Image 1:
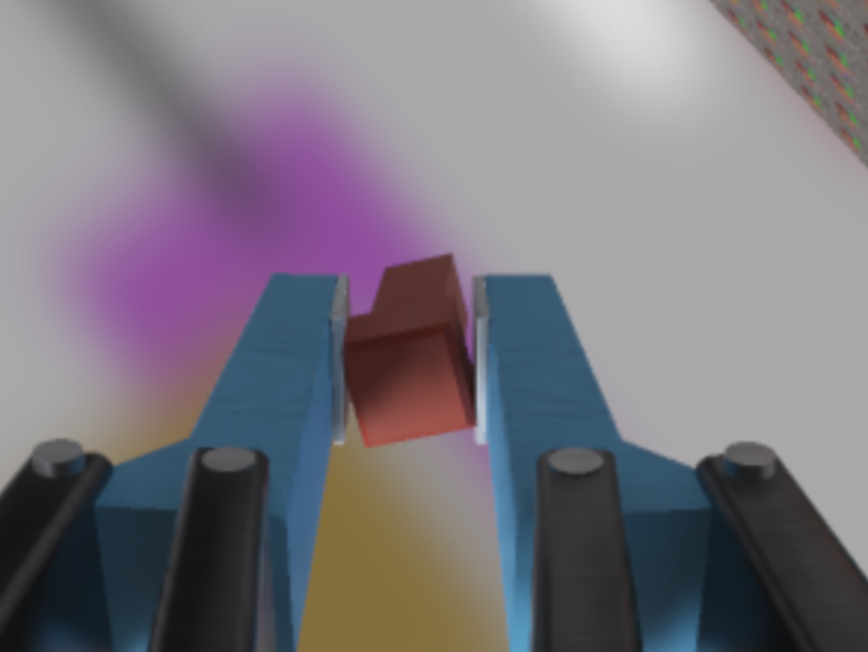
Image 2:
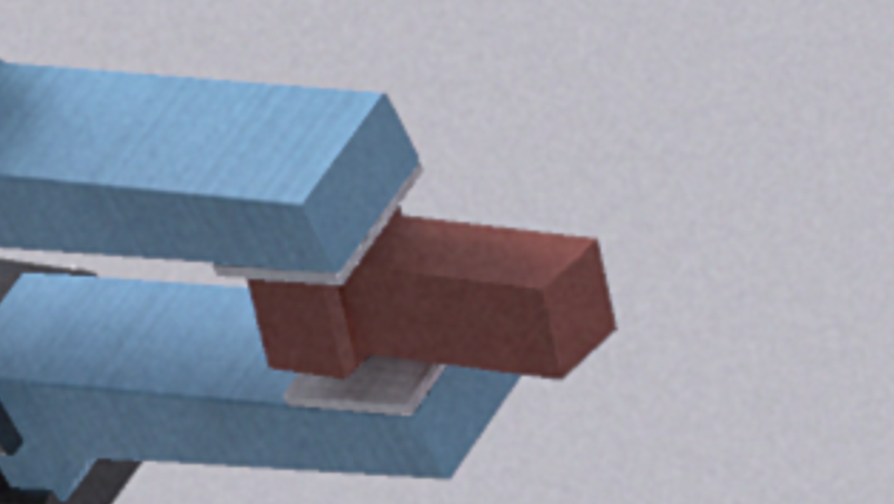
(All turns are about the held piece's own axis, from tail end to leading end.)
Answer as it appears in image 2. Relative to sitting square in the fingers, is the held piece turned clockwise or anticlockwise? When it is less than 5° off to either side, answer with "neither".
Clockwise
